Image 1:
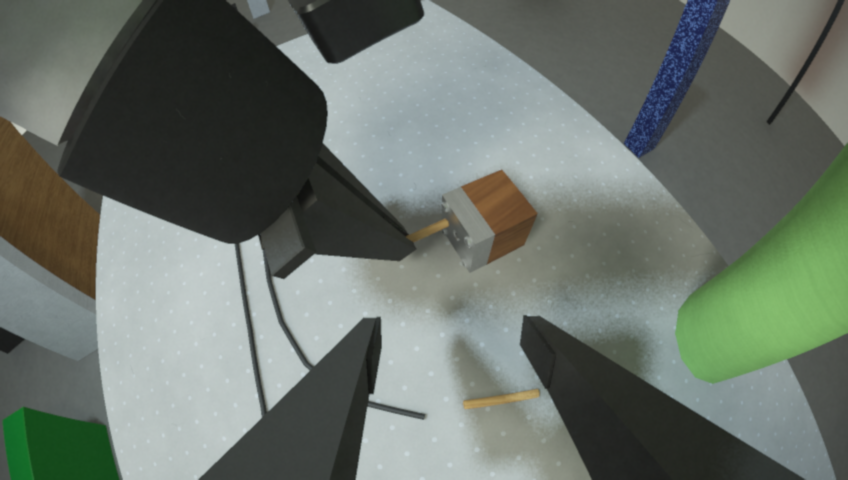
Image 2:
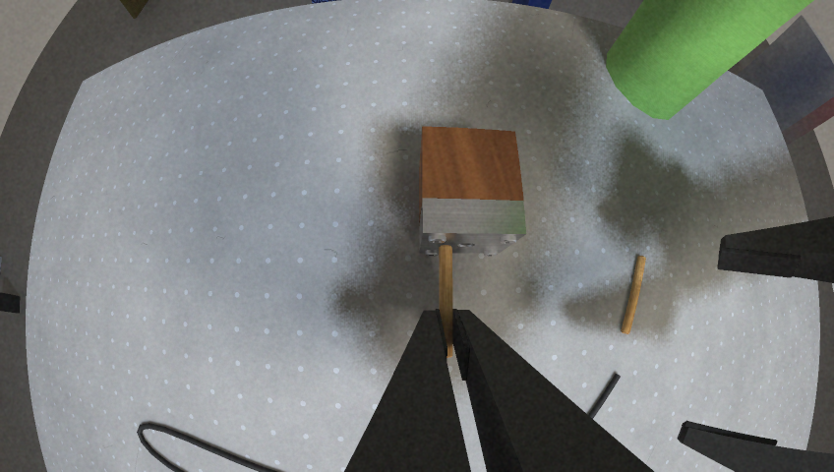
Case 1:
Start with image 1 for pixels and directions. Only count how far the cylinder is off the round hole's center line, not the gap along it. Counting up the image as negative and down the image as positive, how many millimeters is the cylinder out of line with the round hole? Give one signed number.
-9.8 mm
